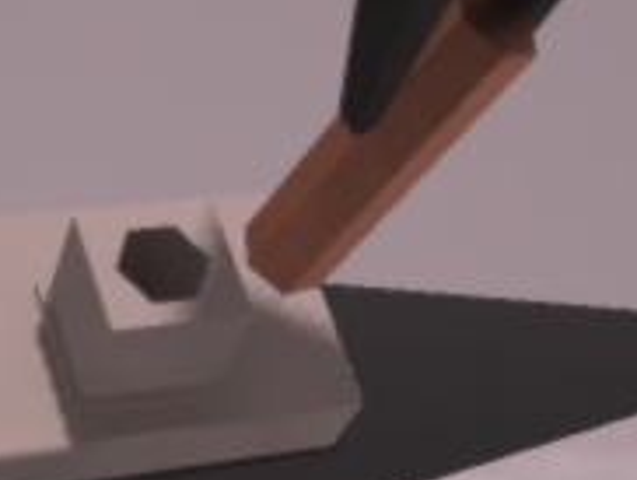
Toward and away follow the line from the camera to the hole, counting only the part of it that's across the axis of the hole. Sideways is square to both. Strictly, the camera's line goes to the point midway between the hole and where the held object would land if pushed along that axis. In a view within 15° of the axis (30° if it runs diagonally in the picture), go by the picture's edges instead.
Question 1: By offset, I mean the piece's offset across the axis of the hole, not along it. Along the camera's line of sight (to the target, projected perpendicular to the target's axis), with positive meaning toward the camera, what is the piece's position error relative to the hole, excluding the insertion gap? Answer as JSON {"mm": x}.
{"mm": 2}

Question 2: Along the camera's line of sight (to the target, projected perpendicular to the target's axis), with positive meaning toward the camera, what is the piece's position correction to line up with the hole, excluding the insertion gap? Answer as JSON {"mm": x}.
{"mm": -2}

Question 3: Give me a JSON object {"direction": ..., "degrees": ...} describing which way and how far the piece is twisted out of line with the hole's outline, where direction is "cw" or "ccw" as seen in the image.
{"direction": "ccw", "degrees": 14}

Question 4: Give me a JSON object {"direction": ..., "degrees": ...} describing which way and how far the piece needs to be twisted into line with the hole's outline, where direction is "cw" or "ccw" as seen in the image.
{"direction": "cw", "degrees": 14}

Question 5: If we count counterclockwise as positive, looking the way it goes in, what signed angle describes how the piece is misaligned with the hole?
14°

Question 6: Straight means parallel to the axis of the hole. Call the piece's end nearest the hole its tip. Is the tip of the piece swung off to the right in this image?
No.

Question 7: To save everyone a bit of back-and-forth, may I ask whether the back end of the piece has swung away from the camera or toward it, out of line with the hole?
Away

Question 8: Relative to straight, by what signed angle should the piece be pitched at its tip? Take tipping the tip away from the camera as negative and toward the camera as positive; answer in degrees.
-7°

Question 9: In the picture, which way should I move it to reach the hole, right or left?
left
